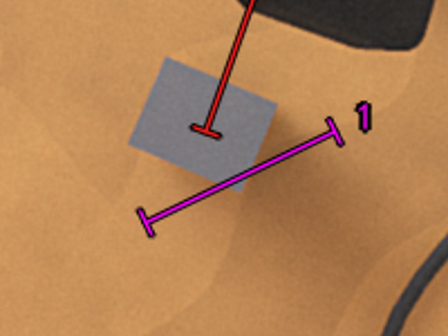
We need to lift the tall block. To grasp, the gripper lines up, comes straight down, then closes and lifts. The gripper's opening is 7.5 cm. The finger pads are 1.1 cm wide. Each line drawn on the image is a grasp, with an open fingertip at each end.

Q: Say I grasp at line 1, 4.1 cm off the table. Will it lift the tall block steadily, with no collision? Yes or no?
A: No
